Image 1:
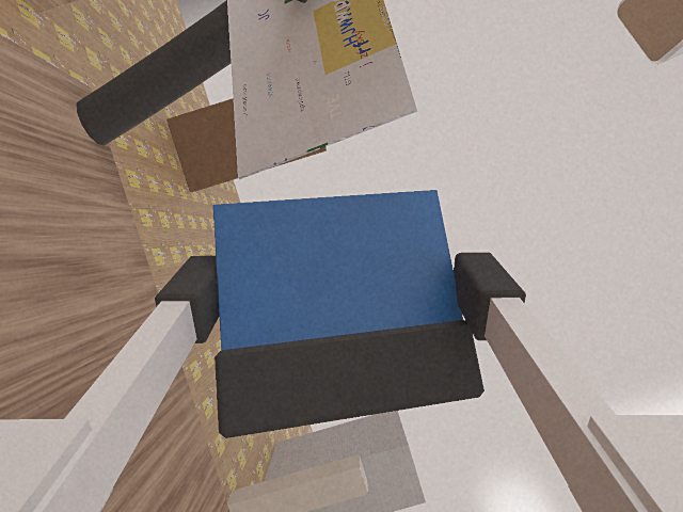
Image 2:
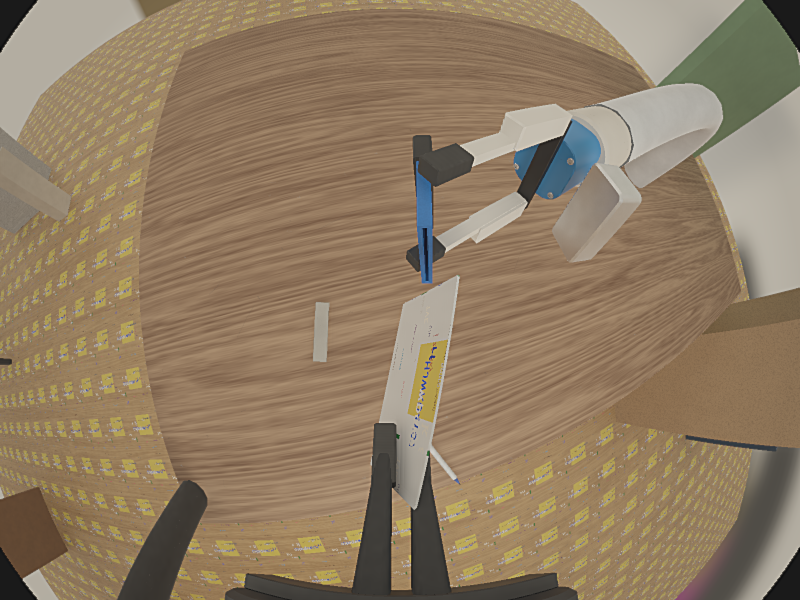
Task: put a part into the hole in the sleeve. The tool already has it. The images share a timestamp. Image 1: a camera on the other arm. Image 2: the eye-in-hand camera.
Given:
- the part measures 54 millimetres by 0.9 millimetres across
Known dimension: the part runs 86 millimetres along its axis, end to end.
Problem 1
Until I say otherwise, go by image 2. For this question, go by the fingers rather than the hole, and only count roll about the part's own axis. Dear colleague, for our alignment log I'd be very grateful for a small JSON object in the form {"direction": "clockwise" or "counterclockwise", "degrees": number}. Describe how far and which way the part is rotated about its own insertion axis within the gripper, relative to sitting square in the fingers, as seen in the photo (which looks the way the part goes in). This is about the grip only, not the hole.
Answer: {"direction": "clockwise", "degrees": 21.7}
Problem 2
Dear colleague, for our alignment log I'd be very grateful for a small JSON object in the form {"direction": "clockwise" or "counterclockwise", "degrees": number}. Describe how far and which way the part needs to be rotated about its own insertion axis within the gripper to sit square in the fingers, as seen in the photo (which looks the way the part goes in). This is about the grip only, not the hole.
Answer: {"direction": "counterclockwise", "degrees": 21.7}
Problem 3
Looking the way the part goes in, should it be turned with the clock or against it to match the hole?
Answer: Against it
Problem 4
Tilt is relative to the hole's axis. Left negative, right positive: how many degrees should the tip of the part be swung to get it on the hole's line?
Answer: -9.9°
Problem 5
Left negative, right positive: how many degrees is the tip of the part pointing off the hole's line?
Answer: 9.9°
